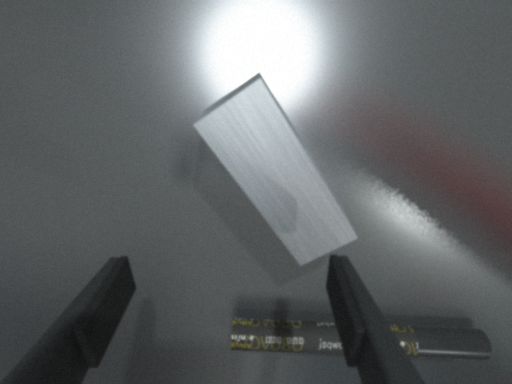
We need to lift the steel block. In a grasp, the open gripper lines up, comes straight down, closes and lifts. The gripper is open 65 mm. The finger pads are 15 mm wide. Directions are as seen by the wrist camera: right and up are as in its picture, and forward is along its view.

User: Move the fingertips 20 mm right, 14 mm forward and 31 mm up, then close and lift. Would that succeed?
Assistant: Yes.
